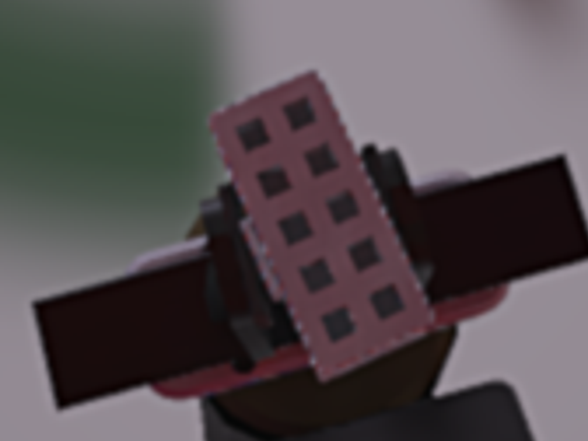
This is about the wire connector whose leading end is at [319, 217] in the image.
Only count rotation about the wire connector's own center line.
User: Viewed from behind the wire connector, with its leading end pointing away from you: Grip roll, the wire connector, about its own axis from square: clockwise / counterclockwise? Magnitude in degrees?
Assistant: clockwise, 8.9°

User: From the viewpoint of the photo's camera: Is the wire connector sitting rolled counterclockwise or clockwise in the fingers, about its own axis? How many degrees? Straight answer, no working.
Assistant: counterclockwise, 8.9°

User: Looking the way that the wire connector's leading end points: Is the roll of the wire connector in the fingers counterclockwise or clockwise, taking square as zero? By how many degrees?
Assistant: clockwise, 8.9°

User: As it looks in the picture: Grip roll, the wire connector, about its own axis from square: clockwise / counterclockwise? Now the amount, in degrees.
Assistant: counterclockwise, 8.9°
